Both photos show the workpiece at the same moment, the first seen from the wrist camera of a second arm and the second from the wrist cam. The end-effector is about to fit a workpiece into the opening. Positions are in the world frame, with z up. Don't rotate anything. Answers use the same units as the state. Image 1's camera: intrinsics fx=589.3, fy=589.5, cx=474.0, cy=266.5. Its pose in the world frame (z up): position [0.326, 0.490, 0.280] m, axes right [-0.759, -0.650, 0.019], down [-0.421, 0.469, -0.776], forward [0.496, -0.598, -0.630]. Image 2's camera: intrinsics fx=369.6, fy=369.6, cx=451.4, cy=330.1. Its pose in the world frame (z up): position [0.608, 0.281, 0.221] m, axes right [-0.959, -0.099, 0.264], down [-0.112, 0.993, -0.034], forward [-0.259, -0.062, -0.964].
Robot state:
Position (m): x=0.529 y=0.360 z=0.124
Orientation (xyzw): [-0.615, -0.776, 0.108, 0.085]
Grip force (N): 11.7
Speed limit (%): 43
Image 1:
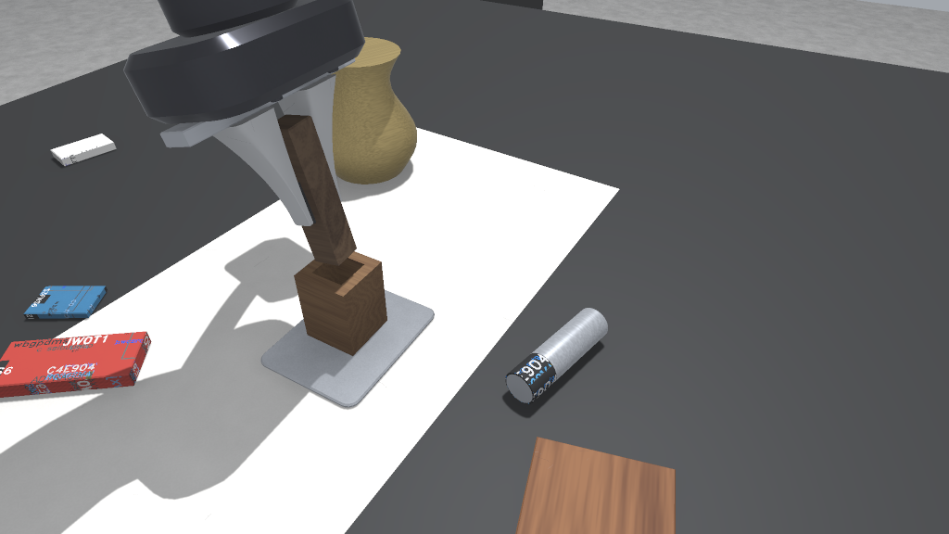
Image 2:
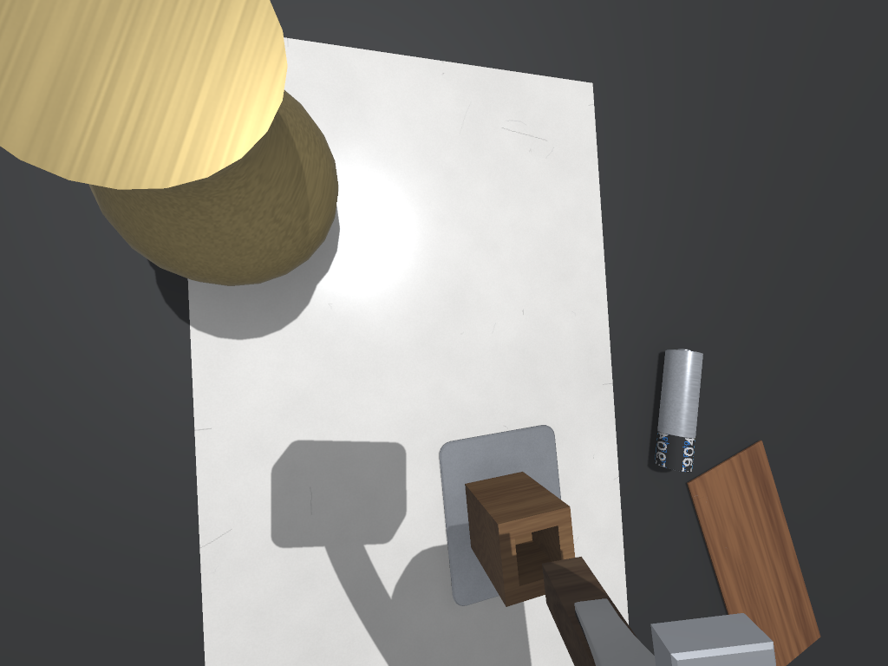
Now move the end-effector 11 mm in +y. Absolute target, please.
x=0.529 y=0.371 z=0.124
